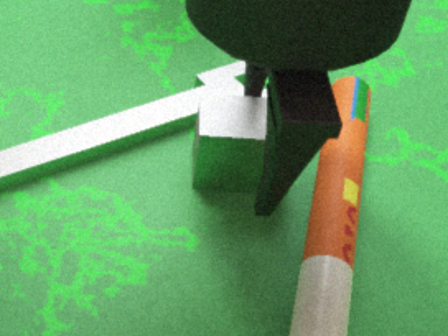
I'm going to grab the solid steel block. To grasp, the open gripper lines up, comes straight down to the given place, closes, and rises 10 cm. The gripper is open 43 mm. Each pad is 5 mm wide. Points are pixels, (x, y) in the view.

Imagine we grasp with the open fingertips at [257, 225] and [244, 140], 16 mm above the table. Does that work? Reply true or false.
false
